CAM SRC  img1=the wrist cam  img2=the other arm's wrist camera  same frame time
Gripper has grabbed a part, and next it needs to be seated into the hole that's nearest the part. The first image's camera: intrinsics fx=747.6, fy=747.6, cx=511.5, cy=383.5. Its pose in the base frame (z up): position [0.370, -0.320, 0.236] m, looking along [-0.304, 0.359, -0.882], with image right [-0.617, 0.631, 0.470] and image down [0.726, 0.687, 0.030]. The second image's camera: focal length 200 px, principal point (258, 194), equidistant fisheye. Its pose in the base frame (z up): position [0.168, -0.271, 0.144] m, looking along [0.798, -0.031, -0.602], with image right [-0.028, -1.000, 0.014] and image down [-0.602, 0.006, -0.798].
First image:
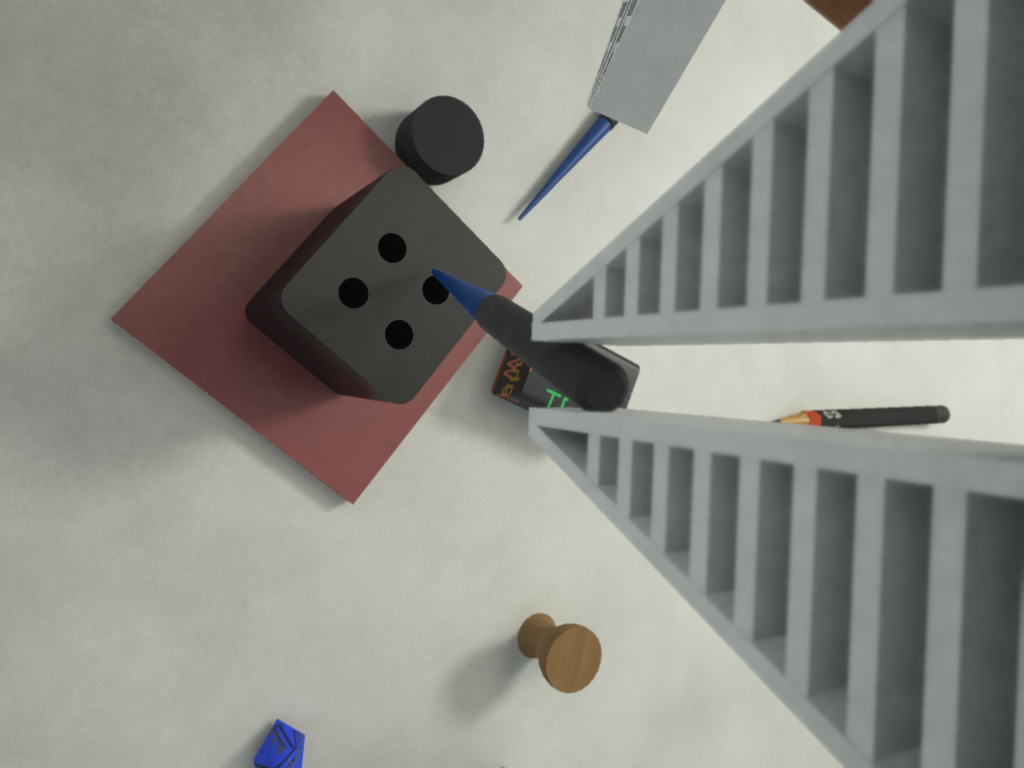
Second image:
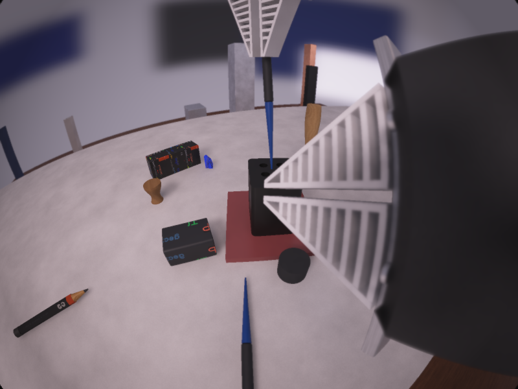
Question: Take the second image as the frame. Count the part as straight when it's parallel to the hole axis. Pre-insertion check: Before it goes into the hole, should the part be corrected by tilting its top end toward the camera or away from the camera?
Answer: Its top end should be tilted 17° toward the camera.
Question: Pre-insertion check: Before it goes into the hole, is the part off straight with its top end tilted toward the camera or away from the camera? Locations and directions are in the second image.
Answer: Its top end is tilted 17° away from the camera.
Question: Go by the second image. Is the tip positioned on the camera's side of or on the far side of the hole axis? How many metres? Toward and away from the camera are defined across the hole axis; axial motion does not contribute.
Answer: camera's side, 0.0005 m
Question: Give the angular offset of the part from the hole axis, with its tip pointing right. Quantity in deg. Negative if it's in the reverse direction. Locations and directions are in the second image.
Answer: 5
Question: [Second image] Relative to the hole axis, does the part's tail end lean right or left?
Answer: left
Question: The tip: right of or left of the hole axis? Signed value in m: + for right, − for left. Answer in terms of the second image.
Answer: 0.0048
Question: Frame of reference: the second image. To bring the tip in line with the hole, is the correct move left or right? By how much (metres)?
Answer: left, 0.0048 m
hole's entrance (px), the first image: (435, 290)
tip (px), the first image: (433, 271)
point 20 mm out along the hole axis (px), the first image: (468, 283)
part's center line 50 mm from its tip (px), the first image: (489, 310)
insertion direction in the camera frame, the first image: [-0.47, -0.03, 0.88]
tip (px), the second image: (271, 169)
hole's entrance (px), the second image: (265, 174)
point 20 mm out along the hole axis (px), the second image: (266, 151)
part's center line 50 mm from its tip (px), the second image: (269, 105)
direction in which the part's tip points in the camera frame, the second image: [0.05, 0.94, 0.34]
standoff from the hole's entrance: 0.0054 m
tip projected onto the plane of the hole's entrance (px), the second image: (271, 174)
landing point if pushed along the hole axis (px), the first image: (425, 273)
